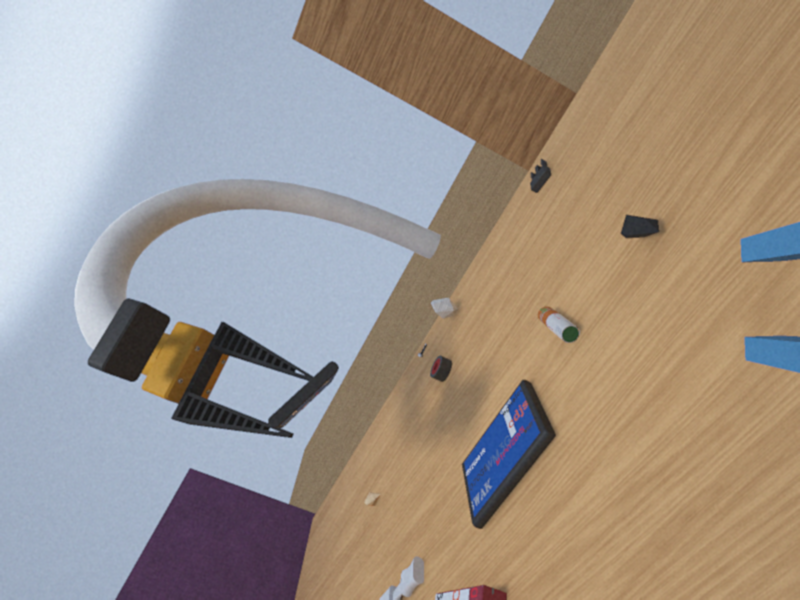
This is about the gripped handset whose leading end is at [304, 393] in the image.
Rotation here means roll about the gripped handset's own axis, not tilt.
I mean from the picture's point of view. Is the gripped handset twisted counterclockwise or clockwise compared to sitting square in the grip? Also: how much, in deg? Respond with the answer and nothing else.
Clockwise, 25 degrees

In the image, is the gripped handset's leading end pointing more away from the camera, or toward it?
Toward
